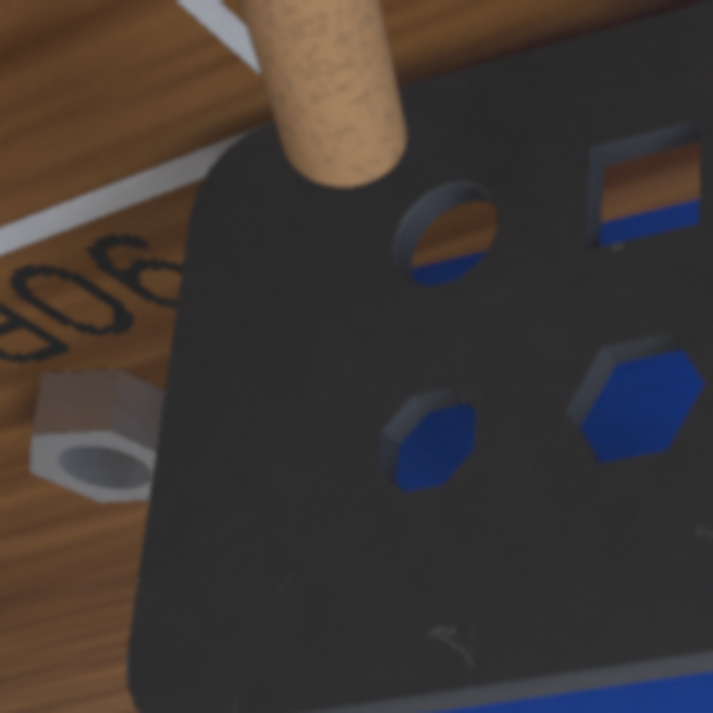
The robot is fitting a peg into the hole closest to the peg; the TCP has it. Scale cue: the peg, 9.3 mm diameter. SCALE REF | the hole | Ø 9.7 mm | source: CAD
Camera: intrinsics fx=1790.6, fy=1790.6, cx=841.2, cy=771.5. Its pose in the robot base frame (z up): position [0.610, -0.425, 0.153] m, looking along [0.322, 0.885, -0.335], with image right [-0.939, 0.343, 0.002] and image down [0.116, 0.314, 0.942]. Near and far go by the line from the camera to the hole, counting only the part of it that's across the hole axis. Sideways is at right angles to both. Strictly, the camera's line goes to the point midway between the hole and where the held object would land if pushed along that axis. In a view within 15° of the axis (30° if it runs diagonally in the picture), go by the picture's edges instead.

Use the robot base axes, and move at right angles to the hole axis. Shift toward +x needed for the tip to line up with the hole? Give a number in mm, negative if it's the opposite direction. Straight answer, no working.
0
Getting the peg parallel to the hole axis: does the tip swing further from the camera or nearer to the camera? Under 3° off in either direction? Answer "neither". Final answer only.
Nearer
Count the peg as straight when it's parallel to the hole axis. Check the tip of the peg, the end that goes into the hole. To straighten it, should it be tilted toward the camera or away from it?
Toward the camera
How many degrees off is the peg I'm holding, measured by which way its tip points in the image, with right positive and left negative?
-19°
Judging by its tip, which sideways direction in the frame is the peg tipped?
Left
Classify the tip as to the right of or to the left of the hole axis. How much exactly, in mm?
Left, 1 mm
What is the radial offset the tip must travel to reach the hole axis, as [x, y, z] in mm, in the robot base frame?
[0.0, 0.0, -1.5]
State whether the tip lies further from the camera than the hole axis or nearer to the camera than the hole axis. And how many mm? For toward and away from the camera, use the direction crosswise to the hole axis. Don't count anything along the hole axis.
Nearer, 1 mm
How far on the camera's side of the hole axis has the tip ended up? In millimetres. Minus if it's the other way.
1
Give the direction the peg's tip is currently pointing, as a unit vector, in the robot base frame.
[0.43, 0.90, -0.01]
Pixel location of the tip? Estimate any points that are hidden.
(347, 146)
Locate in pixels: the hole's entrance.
(444, 233)
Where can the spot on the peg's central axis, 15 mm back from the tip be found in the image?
(310, 5)
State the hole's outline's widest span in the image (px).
114 px
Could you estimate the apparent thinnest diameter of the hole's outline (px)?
81 px
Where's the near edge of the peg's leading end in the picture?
(370, 177)
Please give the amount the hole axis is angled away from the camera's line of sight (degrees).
48°
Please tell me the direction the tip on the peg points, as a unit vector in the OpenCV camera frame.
[-0.09, 0.32, 0.94]
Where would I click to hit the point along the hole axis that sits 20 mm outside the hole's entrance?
(299, 76)
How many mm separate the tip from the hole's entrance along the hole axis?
14 mm
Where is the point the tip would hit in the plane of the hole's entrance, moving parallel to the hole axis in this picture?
(443, 248)
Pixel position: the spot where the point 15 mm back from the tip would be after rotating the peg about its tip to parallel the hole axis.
(221, 12)
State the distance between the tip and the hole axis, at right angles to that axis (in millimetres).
2 mm
